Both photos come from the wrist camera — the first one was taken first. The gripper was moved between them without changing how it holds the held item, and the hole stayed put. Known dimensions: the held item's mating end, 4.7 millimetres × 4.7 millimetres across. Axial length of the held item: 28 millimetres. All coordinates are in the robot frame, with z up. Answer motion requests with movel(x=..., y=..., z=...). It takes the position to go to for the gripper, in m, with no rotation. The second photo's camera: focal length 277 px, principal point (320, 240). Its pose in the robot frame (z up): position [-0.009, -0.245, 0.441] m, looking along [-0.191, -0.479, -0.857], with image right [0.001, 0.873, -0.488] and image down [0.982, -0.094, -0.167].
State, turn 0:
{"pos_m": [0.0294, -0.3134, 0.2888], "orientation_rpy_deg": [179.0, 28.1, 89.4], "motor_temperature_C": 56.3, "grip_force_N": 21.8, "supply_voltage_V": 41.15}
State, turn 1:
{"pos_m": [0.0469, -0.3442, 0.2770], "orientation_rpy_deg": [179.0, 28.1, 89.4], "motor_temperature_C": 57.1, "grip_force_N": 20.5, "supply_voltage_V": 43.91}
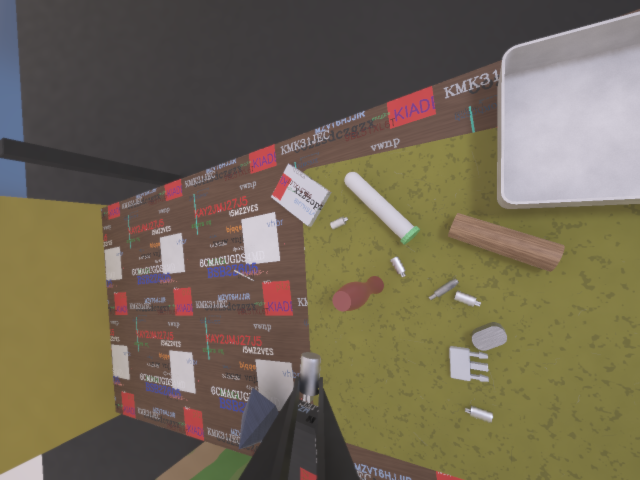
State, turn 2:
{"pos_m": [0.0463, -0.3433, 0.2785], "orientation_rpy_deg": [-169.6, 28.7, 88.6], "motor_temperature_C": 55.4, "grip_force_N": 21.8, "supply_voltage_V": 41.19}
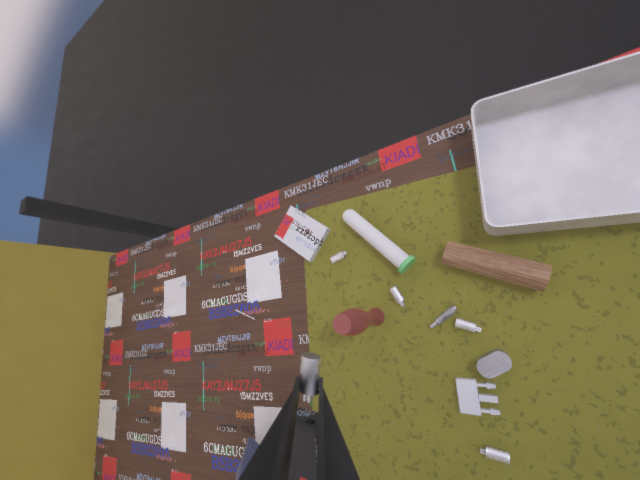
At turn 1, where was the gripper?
[0.0469, -0.3442, 0.2770]
